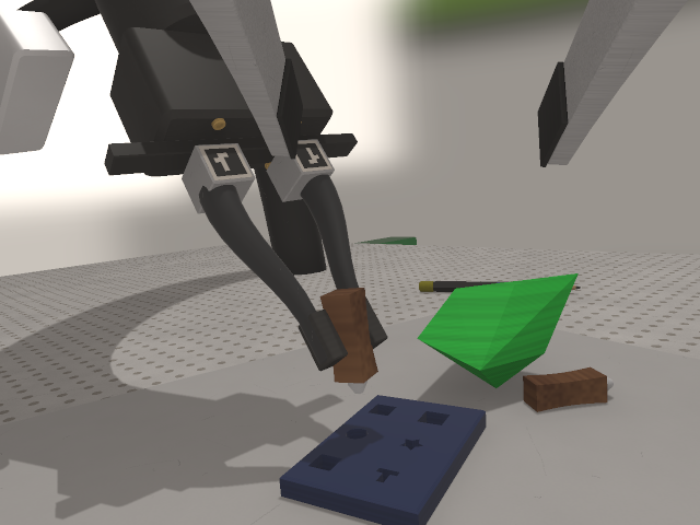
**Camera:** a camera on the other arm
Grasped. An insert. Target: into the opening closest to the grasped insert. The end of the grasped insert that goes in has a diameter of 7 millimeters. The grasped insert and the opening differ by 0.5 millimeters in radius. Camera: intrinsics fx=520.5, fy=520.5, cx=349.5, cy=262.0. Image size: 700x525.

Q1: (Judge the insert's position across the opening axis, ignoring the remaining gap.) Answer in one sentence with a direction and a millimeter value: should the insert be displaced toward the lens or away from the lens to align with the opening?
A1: It should be displaced 2.2 mm away from the lens.
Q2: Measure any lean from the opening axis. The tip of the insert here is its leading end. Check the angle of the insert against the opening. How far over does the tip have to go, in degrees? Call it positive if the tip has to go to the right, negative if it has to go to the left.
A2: -5°
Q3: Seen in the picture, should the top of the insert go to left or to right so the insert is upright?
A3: right
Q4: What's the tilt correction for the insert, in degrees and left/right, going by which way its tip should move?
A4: 5° left
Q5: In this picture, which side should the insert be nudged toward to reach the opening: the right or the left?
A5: It should be nudged toward the left.
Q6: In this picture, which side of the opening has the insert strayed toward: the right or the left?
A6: It has strayed toward the right.
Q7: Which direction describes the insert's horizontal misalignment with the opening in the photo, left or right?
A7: Right
